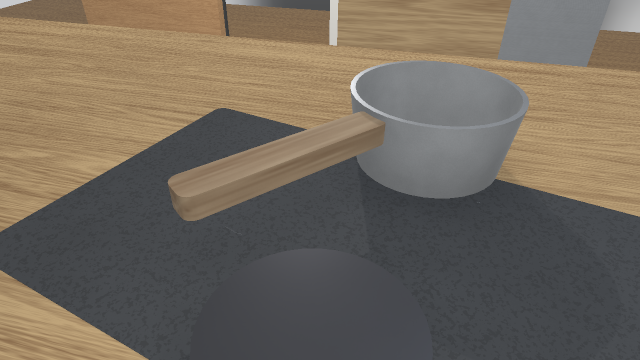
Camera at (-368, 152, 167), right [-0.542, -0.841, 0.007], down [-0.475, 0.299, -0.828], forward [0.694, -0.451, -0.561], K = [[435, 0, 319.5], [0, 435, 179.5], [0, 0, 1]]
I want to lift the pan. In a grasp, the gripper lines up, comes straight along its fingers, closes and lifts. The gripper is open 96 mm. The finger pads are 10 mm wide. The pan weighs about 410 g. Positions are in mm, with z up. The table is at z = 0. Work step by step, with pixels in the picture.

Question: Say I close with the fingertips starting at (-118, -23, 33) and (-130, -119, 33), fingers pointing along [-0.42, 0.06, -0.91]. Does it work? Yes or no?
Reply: Open fingertips: (335, 100) and (437, 80)
Their height above the table: 33 mm
Way in: clear.
The fingers overlap it by 20 mm from their tips.
They meet a corner or a slope.
That's too steep for friction to hold.
Answer: No
